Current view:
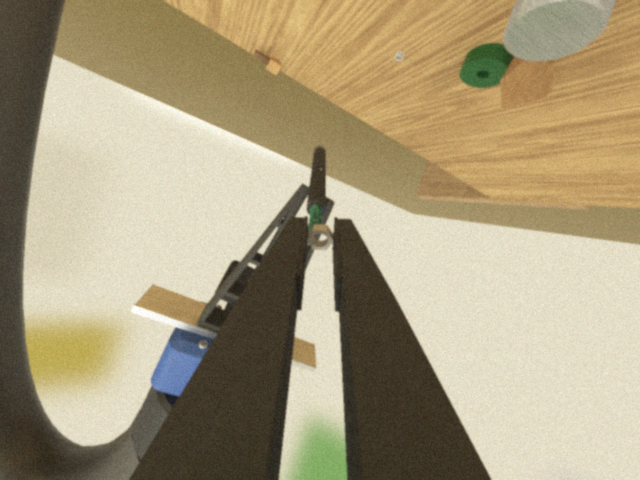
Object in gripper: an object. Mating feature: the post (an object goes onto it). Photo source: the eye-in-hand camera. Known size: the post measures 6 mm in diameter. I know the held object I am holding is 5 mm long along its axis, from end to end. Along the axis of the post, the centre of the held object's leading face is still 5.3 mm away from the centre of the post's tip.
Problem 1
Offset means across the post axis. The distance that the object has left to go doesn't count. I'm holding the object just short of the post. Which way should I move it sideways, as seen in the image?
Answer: Left.
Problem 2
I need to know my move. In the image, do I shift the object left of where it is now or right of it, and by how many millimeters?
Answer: Left of it, 2.7 mm
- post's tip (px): (314, 228)
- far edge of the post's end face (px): (314, 233)
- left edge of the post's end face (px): (308, 227)
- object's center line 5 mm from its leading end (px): (319, 240)
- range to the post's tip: 11.4 cm
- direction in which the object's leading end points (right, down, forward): [0.07, -0.55, 0.83]
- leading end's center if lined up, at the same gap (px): (314, 234)
